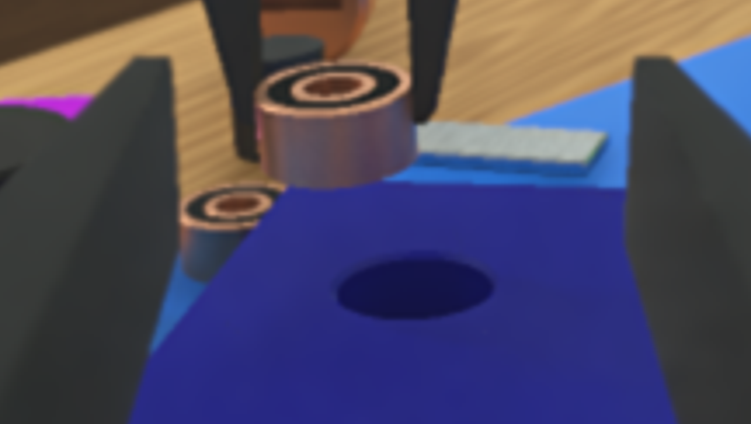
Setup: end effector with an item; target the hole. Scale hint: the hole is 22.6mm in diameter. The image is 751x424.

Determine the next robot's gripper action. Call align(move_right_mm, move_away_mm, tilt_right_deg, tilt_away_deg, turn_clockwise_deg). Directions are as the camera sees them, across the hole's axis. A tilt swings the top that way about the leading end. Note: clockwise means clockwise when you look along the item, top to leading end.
align(9.4, -0.5, 1, 2, 0)
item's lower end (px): (340, 157)
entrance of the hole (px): (414, 283)
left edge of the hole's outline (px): (336, 288)
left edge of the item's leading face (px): (261, 164)
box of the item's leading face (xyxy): [261, 129, 418, 188]
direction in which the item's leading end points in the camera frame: [0.08, 0.94, 0.34]
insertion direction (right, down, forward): [0.05, 0.95, 0.31]
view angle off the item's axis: 69°
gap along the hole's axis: 19.6 mm
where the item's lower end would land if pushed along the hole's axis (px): (349, 286)
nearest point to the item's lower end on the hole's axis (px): (407, 154)
